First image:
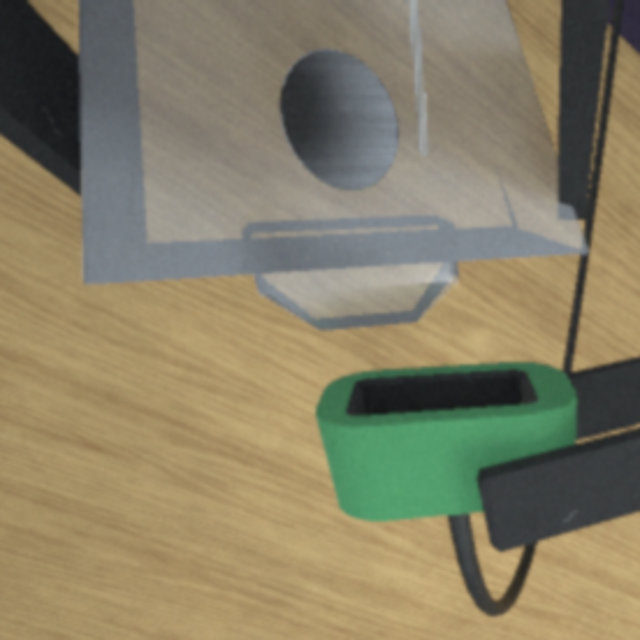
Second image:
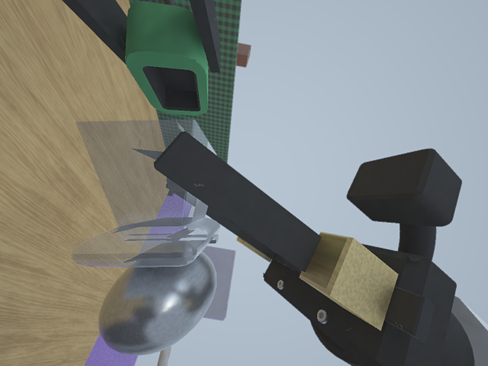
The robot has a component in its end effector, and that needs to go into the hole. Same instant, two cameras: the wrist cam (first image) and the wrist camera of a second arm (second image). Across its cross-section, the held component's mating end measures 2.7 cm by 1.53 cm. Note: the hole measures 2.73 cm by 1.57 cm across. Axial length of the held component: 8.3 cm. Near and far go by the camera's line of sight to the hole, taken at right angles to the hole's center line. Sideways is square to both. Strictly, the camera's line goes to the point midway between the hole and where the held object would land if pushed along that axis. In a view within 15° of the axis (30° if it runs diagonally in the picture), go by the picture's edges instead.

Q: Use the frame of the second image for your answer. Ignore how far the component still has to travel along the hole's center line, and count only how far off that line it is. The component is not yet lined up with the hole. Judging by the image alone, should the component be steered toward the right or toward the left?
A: Toward the right
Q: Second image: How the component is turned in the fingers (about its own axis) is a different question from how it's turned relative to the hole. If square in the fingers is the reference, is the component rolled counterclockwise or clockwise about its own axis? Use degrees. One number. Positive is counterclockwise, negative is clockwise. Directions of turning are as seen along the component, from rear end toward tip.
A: 20
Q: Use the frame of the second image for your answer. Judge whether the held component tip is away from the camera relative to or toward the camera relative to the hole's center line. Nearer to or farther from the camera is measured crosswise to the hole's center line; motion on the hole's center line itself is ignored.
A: Away
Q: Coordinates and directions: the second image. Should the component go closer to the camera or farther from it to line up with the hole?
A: Closer
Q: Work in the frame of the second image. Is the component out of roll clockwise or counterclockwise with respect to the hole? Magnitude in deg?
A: Counterclockwise, 10 degrees
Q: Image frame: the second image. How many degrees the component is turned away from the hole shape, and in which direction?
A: 10° counterclockwise
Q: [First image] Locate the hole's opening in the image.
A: [443, 390]
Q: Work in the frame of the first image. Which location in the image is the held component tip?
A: [367, 320]
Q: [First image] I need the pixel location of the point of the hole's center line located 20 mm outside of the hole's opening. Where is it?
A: [426, 251]
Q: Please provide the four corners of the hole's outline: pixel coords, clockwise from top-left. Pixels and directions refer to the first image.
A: [360, 380], [520, 370], [534, 401], [350, 414]
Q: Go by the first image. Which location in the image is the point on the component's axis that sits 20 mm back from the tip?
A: [338, 160]
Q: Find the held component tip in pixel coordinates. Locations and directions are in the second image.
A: [173, 127]
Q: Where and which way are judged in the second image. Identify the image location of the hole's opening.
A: [176, 93]
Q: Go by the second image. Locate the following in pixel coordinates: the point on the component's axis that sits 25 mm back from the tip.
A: [171, 182]
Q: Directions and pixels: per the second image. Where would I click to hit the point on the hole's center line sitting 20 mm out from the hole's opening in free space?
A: [175, 140]
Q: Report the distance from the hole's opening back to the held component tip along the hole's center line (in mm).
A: 10 mm
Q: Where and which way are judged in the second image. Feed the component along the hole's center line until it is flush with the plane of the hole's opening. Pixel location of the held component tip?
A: [173, 105]
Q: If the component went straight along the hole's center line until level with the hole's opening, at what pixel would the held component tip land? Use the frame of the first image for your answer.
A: [379, 387]
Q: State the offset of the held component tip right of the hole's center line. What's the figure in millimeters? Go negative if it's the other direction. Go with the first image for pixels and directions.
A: -10
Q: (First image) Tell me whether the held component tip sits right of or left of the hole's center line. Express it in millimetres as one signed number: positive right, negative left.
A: -10
